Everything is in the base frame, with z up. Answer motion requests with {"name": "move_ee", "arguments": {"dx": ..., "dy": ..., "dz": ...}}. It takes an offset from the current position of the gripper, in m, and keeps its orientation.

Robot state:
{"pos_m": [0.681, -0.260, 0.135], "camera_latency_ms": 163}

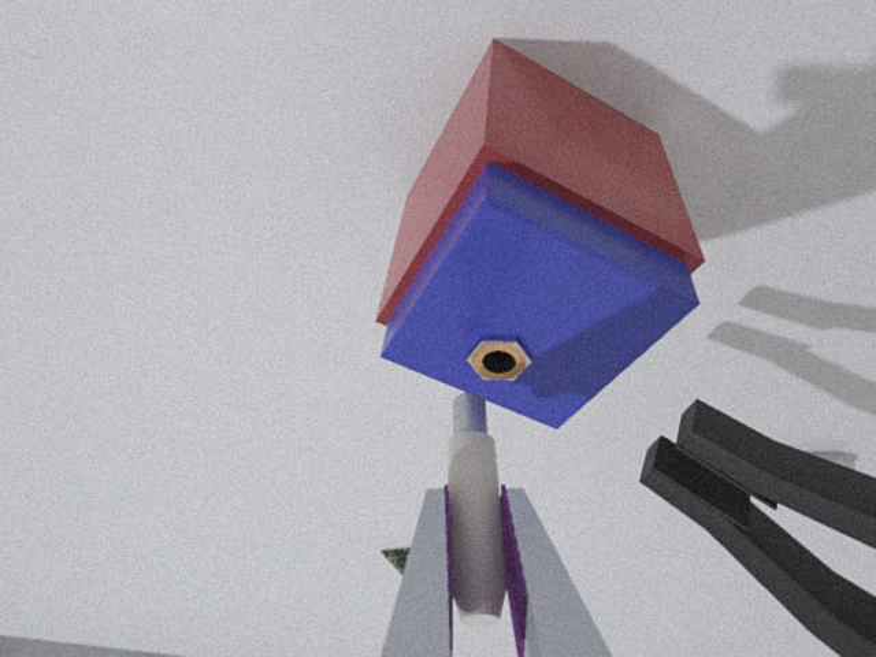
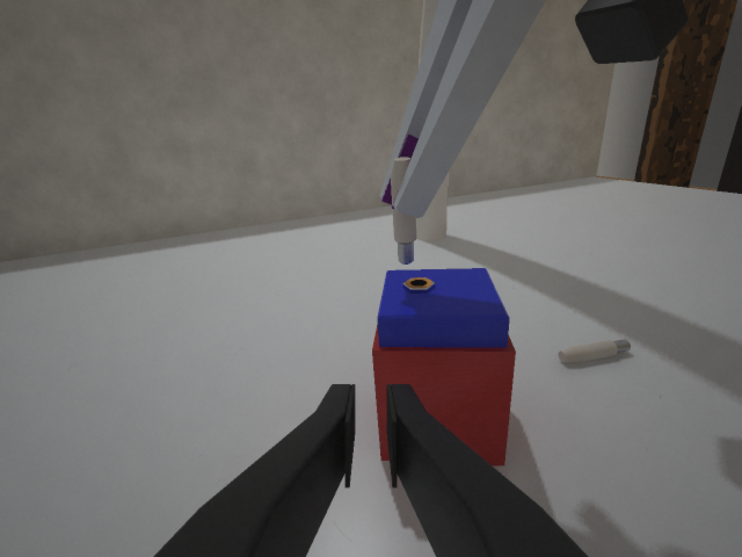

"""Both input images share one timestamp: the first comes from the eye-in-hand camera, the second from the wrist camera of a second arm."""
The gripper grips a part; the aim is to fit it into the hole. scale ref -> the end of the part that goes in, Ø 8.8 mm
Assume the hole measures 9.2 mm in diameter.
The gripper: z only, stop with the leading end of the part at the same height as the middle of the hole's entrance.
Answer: {"name": "move_ee", "arguments": {"dx": 0.000, "dy": 0.000, "dz": -0.011}}
